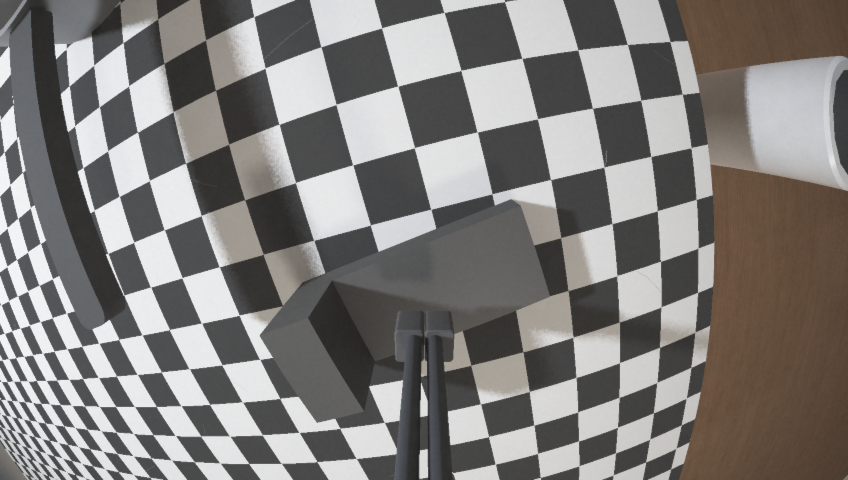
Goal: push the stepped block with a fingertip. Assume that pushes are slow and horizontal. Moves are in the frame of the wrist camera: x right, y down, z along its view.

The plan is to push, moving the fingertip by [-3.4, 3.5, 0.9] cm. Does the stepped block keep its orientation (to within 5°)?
No

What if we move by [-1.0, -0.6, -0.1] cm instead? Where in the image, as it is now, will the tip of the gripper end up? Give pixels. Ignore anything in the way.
[397, 309]

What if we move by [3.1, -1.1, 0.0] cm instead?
[513, 292]
